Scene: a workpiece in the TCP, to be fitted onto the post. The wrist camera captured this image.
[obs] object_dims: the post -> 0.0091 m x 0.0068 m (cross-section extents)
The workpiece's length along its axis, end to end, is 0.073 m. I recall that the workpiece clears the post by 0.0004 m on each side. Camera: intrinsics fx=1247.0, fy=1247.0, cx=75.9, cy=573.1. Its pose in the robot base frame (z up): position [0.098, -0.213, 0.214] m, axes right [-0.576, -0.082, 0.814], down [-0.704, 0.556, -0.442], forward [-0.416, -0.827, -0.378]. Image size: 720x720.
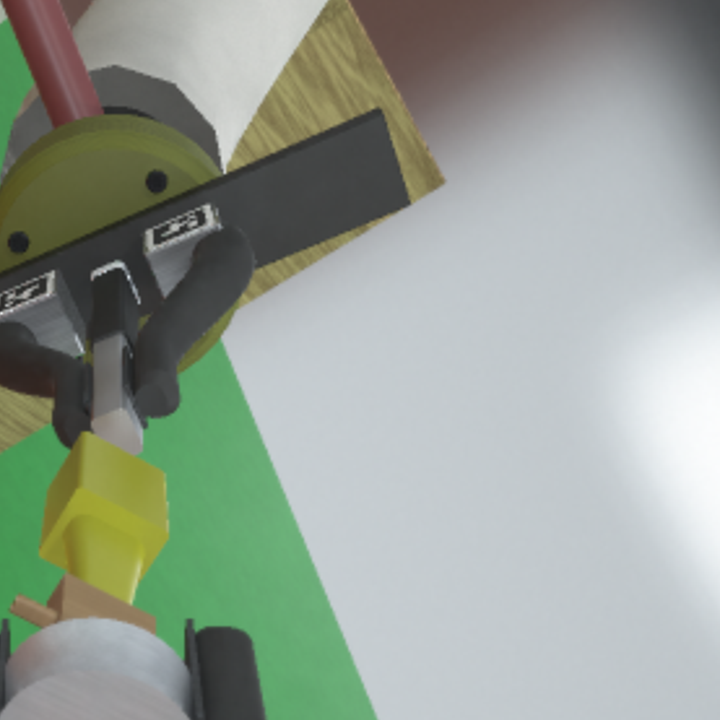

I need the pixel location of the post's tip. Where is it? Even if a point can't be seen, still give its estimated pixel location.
[117, 436]
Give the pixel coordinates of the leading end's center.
[105, 483]
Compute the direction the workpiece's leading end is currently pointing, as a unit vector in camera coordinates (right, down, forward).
[0.03, -0.47, 0.88]
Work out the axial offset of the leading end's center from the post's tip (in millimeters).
15.6 mm
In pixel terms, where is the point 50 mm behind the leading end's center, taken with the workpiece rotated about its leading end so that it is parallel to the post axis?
[105, 663]
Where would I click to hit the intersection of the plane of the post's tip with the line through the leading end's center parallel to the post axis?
[105, 441]
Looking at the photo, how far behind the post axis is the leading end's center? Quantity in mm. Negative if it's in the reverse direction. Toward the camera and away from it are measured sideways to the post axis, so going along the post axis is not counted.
0.9
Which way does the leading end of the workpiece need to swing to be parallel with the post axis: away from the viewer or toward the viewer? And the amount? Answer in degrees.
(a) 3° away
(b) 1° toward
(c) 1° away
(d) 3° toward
d
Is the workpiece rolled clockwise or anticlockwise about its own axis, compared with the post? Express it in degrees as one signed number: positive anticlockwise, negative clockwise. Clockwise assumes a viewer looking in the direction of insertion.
37
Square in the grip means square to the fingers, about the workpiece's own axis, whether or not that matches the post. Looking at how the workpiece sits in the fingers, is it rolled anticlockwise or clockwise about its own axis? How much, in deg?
Clockwise, 30°
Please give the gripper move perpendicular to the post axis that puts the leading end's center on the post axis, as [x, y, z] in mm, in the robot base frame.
[-0.3, -0.2, 2.2]
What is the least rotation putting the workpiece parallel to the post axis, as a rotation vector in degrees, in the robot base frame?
[-1, 0, 3]
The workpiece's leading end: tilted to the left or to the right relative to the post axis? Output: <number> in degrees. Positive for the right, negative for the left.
1
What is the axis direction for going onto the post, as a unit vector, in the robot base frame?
[0.00, -1.00, -0.08]
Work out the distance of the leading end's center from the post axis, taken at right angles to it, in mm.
2.2 mm
